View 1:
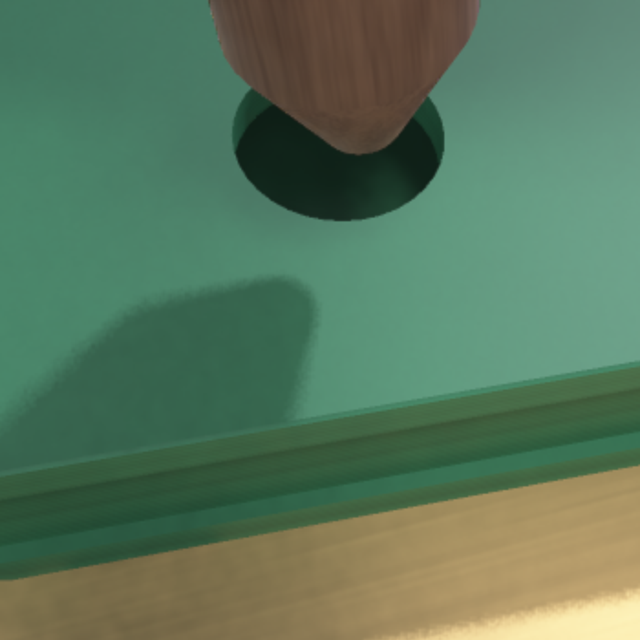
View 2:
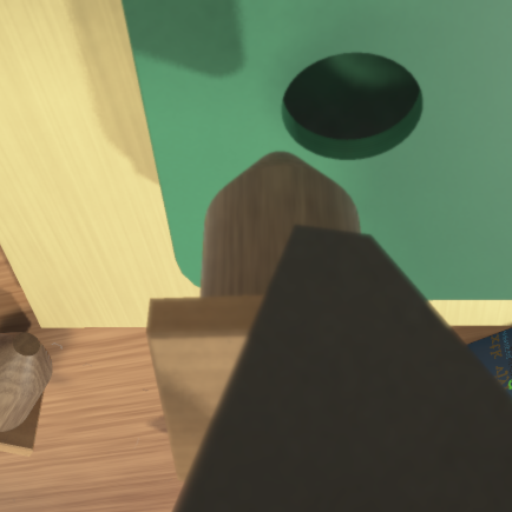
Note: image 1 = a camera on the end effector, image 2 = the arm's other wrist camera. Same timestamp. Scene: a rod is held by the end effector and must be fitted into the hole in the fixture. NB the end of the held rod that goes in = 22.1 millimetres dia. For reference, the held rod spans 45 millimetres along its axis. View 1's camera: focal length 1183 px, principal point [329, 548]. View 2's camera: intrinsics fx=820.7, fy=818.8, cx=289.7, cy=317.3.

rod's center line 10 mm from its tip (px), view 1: [351, 38]
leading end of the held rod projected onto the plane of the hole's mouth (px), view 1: [354, 221]
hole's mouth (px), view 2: [351, 110]

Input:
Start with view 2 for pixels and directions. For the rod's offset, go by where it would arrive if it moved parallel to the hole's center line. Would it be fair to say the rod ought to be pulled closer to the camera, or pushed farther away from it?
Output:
pushed

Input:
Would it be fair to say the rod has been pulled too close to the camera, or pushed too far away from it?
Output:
pulled
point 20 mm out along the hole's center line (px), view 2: [357, 202]
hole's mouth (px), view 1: [338, 135]
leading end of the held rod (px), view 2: [279, 171]
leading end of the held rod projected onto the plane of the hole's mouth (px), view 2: [280, 106]
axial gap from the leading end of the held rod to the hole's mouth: 14 mm
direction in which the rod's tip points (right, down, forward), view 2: [-0.03, -0.74, 0.67]
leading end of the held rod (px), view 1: [362, 121]

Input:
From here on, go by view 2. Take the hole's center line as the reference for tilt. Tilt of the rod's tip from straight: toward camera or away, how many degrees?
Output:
Away, 9°

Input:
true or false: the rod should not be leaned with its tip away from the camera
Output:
true

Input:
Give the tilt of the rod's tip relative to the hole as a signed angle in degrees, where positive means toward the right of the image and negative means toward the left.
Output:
-2°

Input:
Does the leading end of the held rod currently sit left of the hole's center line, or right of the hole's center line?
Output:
left

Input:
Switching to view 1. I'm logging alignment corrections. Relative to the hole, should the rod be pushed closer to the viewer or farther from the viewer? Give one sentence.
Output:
It should be pushed farther from the viewer.

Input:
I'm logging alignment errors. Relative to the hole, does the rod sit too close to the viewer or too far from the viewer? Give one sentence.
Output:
It sits too close to the viewer.
